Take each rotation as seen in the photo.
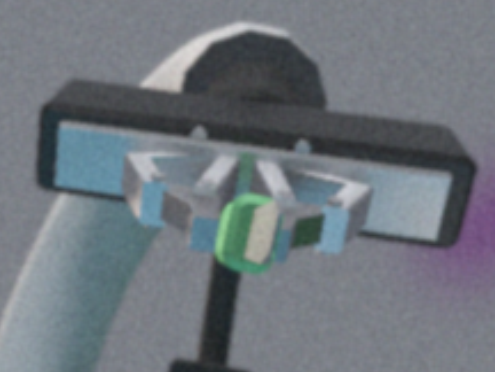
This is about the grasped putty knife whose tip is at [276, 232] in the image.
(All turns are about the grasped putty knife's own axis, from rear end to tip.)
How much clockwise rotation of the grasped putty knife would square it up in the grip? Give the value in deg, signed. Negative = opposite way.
-4.3

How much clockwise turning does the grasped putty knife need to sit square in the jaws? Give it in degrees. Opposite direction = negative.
-4.3
